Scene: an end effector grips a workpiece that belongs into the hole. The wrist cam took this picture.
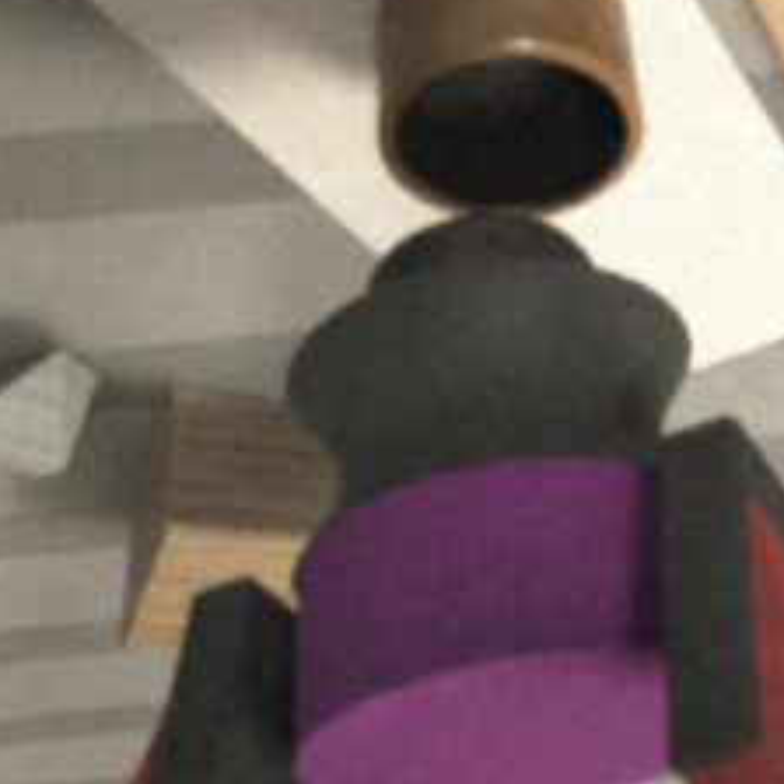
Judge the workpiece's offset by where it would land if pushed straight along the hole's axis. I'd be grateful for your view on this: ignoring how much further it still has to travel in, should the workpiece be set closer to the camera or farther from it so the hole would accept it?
closer

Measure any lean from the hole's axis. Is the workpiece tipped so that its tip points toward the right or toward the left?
Its tip points toward the left.

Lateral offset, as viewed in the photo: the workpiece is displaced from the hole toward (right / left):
Left

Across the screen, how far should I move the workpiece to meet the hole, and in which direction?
3.9 mm to the right

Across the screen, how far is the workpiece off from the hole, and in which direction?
3.9 mm to the left
